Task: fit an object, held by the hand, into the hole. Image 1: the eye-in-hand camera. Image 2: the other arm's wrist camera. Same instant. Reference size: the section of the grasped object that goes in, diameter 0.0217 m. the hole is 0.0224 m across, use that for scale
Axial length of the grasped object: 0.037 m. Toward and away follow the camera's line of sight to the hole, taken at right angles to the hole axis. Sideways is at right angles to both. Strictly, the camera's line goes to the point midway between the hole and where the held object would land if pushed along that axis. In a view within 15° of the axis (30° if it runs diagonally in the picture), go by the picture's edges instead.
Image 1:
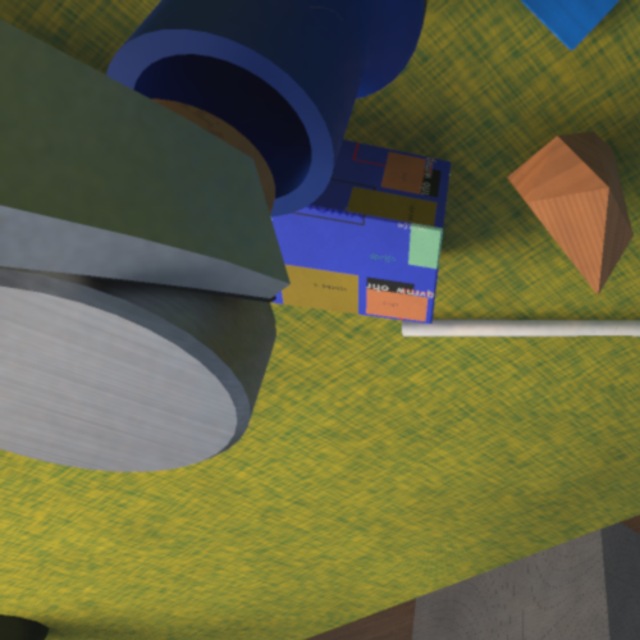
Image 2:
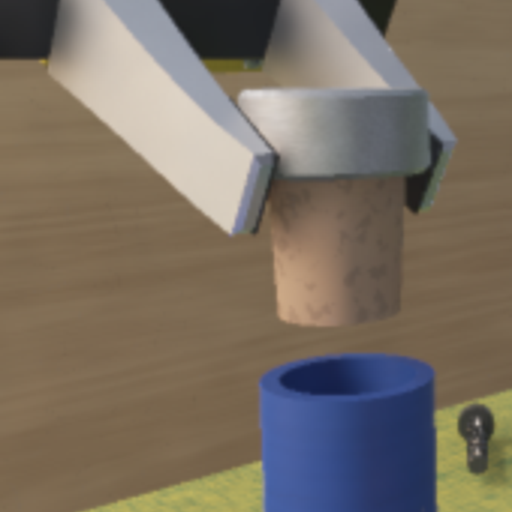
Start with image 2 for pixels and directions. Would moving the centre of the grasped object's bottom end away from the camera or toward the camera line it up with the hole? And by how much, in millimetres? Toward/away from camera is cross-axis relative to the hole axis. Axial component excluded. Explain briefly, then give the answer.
Image 2: leading end at (340, 311), hole at (348, 375)
Image 1: leading end at (192, 172), hole at (226, 134)
Let g be the gap along the axis, d the offset away from image 2's camera, and s the offset to the right in image 2
s ≈ -1.0 mm
In image 2 it looks 10.4 mm out along the axis: 0.96 g + 0.27 d = 10.4
In image 1 it looks 6.5 mm out along the axis: 0.61 g - 0.58 d - 0.54 s = 6.5
Solving: g = 10.6 mm, d = 0.9 mm
Final answer: toward, 0.9 mm
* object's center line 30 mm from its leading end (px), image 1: (98, 342)
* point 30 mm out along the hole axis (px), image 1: (150, 277)
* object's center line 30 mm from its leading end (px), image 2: (335, 130)
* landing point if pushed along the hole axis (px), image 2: (342, 374)
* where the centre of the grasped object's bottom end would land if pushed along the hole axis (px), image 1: (216, 129)
